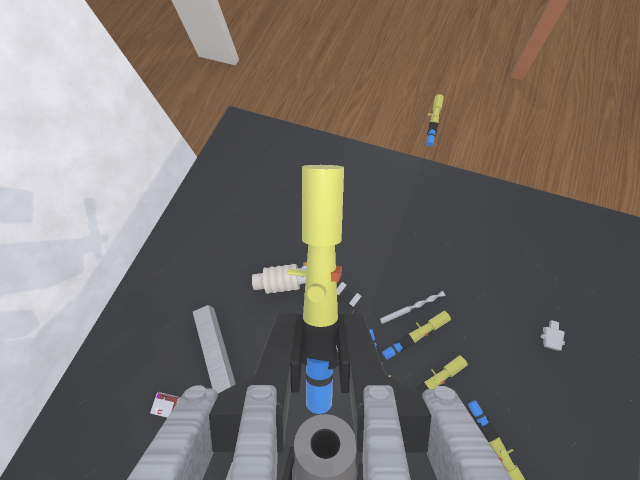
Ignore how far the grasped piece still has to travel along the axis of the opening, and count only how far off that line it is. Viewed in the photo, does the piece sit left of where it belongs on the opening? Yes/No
Yes
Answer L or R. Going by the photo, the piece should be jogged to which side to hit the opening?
R
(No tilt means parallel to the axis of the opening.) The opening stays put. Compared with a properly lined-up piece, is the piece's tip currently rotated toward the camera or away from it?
The tip is rotated 10° toward the camera.
